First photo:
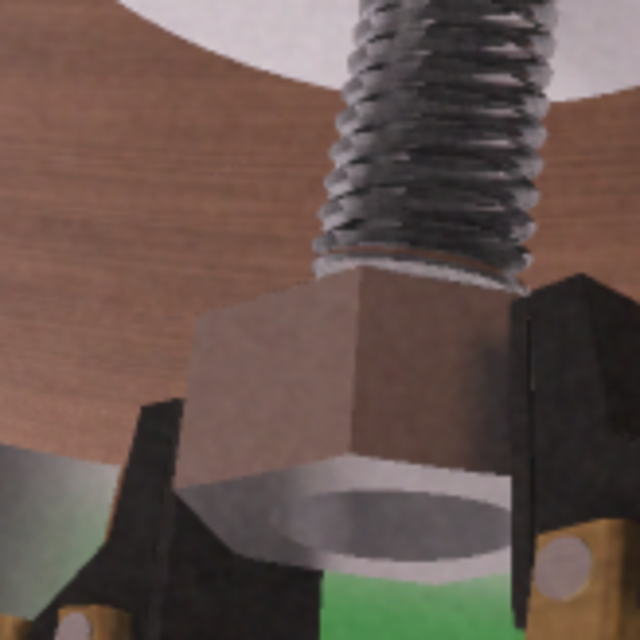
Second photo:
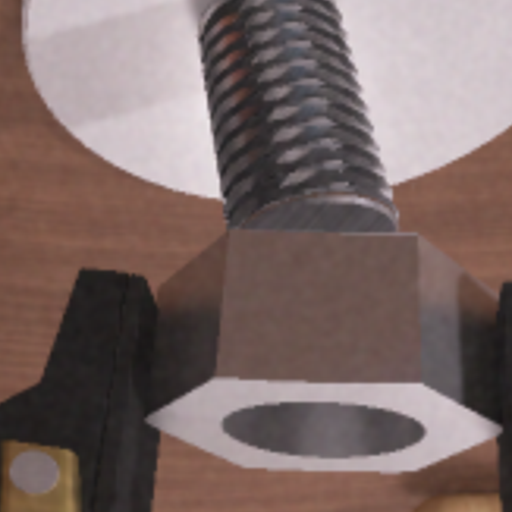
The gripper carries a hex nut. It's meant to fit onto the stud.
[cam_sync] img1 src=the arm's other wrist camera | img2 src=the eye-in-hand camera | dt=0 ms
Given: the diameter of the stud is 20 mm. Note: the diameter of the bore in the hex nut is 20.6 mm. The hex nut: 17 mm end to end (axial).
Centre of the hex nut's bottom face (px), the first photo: (404, 355)
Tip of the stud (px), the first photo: (417, 289)
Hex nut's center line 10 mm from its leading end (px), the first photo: (401, 455)
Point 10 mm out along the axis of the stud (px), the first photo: (401, 392)
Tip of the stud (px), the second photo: (317, 246)
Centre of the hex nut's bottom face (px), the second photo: (328, 293)
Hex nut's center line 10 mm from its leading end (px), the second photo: (325, 373)
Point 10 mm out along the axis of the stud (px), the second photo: (334, 318)
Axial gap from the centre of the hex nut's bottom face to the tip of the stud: 6 mm
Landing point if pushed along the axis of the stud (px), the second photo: (317, 247)
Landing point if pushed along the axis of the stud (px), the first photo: (415, 289)
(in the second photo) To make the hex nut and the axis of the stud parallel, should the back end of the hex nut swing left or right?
Right
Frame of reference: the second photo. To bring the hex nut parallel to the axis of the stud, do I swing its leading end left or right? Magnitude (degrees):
13 degrees left
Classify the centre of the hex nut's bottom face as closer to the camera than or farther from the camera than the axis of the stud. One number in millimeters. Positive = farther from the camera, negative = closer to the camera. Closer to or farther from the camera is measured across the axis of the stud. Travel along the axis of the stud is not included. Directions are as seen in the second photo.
0
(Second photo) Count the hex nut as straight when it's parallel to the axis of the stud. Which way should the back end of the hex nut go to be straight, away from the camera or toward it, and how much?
Toward the camera, 4 degrees.
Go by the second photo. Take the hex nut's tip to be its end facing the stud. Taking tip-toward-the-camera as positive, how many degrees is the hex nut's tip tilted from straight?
4 degrees
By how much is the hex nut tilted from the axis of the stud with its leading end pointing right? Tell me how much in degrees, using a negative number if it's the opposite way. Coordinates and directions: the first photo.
-6
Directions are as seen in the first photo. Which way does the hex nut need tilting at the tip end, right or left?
Right
